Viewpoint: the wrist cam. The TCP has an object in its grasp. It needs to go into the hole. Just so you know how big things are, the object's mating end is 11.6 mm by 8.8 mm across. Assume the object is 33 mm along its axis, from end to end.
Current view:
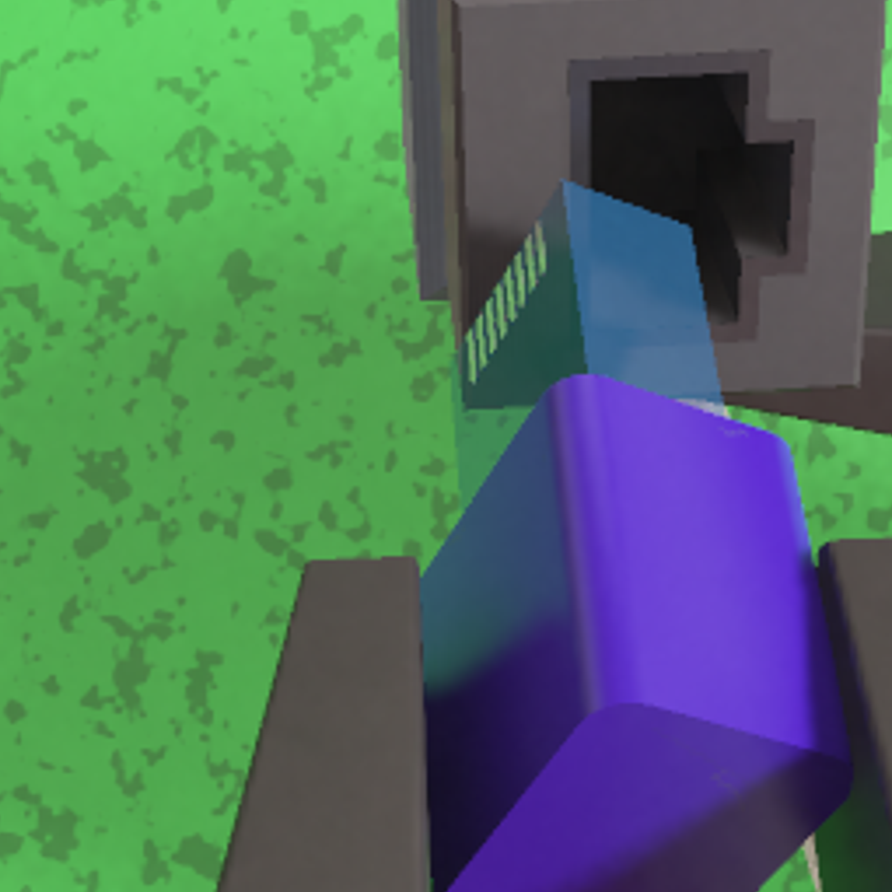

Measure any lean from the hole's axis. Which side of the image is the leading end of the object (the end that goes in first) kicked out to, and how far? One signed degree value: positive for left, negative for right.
-5°
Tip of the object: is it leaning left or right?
Right.
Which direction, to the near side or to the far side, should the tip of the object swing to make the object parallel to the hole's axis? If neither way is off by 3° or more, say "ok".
Far side
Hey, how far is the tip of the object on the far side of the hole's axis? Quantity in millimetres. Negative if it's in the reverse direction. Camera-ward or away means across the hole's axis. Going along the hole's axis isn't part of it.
2
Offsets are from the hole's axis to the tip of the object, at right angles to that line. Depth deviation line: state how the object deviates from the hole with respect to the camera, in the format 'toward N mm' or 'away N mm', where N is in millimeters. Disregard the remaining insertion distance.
away 2 mm
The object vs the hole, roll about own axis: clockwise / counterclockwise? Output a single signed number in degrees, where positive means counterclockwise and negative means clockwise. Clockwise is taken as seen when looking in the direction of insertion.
-27
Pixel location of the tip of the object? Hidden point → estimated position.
(565, 293)
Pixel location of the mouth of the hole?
(666, 205)
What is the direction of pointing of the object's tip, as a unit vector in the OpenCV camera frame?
[-0.04, -0.78, 0.62]
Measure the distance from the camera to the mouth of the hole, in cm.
11.3 cm
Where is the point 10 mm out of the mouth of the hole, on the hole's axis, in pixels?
(696, 290)
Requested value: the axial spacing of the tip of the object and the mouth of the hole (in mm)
2 mm
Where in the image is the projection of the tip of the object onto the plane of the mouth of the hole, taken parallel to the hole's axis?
(562, 276)
